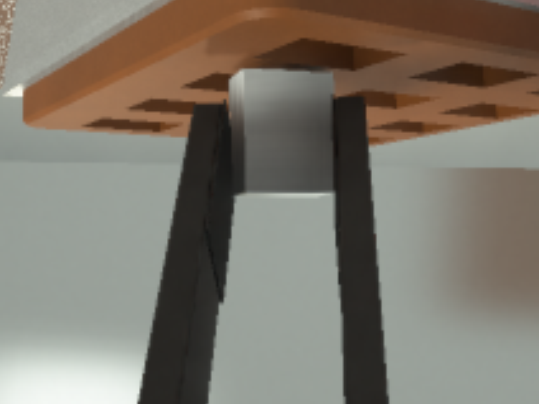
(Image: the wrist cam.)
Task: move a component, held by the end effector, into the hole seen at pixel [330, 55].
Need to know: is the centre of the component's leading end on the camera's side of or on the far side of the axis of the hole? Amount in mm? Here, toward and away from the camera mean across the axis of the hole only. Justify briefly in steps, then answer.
Leading end at (280,75), hole at (330,55)
Gap along the axis ≈ 1.3 mm
Pushed straight in, it lands at (280,68)
Its miss has a component of 11.7 px away from the camera
Scale that way ≈ 1.13 px/mm
Offset = 11.7 / 1.13 = 10.4 mm
Final answer: Far side, 10.4 mm
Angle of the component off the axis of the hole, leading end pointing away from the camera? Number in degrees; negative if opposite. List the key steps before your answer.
If it were straight, the component would be seen about 78° from end-on
It's seen about 78° from end-on
Its rear end leans 78 - 78 = 0°
Final answer: 0
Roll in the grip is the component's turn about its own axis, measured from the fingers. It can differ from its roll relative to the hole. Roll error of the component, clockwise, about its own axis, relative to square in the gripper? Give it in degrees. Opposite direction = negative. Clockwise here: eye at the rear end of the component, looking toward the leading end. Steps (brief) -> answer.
Across its leading end, its midline runs from (235,72) to (323,77)
Square in the fingers, that would run from (234,76) to (326,73)
So it's rolled about 23° clockwise
Final answer: 23
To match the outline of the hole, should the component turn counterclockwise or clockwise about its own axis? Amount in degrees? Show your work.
Across its leading end, its midline runs from (235,72) to (323,77)
Matched to the hole, that would run from (240,70) to (318,79)
So it's rolled about 15° counterclockwise
Final answer: Clockwise, 15°
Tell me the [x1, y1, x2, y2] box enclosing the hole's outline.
[252, 37, 407, 71]
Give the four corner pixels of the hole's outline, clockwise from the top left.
(252,57), (302,37), (407,53), (353,71)
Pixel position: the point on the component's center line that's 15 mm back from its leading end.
(282,146)
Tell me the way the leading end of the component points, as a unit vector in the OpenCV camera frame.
[-0.03, -0.99, 0.12]
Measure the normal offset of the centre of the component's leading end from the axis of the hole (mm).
14.5 mm
